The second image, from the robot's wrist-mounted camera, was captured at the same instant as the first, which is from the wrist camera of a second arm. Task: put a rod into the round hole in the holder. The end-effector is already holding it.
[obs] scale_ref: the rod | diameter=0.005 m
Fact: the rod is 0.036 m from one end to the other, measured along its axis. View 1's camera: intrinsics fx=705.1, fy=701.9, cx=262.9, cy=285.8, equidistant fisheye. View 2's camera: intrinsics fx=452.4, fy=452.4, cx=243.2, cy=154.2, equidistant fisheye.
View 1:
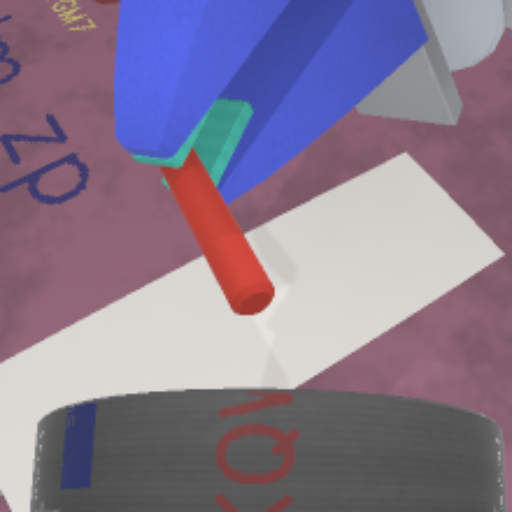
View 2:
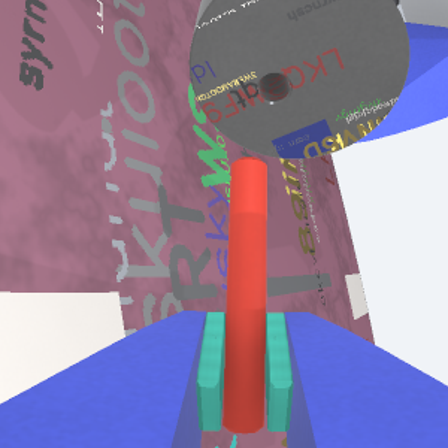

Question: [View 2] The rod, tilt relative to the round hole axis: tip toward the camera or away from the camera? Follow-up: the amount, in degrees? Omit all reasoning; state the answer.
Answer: Toward, 29°
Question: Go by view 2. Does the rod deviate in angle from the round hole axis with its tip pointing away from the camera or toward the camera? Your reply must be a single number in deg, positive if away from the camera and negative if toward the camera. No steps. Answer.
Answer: -29
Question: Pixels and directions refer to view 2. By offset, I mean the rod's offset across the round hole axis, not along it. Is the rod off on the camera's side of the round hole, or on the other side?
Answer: the other side
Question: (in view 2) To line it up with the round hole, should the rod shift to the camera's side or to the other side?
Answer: the camera's side
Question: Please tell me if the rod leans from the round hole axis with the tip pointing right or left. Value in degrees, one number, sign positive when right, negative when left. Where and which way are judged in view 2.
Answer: 6
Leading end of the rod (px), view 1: (256, 304)
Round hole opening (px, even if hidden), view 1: (255, 455)
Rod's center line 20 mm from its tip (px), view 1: (190, 184)
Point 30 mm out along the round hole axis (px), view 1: (261, 167)
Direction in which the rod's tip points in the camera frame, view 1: [0.40, 0.71, -0.57]
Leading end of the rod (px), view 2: (249, 161)
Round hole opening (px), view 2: (274, 88)
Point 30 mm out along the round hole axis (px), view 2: (294, 213)
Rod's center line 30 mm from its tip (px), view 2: (244, 386)
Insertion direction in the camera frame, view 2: [-0.02, -0.59, 0.81]
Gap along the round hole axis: 17 mm
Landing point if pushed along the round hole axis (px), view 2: (245, 102)
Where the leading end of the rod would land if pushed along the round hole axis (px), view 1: (252, 464)
